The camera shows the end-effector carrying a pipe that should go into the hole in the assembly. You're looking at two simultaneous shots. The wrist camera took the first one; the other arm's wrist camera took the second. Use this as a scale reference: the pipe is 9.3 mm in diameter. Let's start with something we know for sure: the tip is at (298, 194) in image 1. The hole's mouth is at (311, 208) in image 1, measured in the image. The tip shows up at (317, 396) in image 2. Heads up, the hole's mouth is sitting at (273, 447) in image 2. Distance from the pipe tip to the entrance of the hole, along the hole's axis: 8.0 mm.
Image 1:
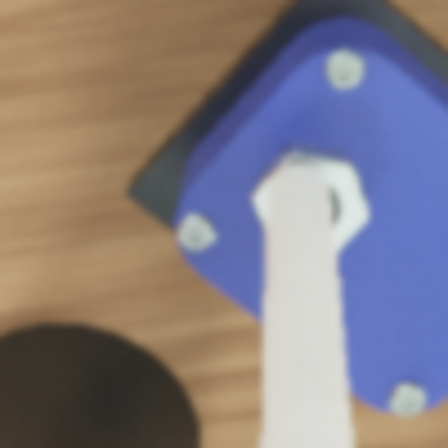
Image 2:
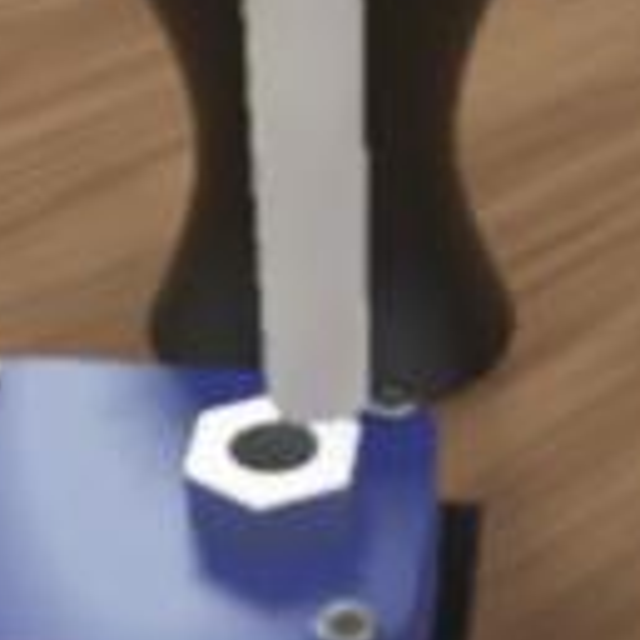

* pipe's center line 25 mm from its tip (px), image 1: (300, 259)
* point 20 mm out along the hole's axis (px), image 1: (313, 258)
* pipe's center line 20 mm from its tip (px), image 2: (310, 205)
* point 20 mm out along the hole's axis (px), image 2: (263, 267)
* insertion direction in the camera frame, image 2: [0.03, 0.77, 0.64]
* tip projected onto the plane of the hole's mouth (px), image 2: (320, 465)
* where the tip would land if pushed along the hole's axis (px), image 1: (297, 176)
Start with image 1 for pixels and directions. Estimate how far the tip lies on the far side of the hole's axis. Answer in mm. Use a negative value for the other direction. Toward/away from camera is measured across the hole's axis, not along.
-5.2
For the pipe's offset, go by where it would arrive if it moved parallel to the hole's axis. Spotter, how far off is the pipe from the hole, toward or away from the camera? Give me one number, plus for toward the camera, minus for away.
+5.2 mm
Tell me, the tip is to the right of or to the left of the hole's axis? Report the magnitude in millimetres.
1.9 mm left
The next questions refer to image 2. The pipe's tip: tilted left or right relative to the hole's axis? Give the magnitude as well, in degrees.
0°
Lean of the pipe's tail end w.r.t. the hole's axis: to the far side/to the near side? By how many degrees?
0°
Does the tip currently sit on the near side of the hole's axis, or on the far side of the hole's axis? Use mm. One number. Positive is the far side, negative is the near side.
-3.4
